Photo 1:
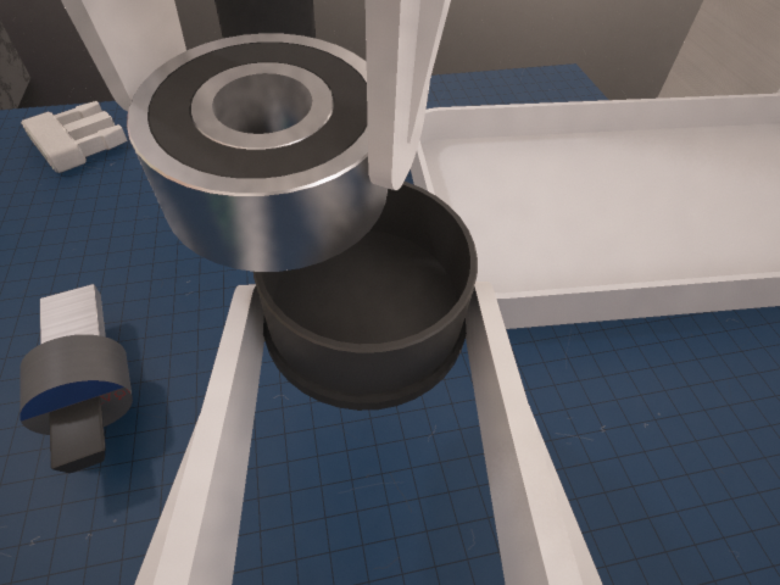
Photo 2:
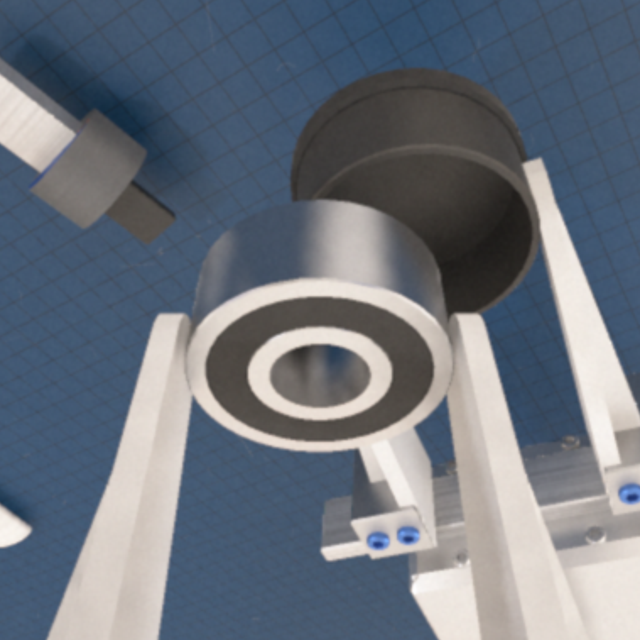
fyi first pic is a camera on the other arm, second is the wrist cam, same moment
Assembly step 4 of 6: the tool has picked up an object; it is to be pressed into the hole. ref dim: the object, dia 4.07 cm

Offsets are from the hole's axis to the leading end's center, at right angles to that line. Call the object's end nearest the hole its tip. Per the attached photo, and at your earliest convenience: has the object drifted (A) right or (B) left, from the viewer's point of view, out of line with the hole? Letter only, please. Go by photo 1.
B

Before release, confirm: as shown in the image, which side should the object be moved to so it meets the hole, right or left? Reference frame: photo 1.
Right

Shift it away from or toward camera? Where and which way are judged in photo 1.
Toward

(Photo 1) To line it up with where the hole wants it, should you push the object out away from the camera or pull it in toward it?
Pull in

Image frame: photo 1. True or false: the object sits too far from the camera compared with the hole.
True
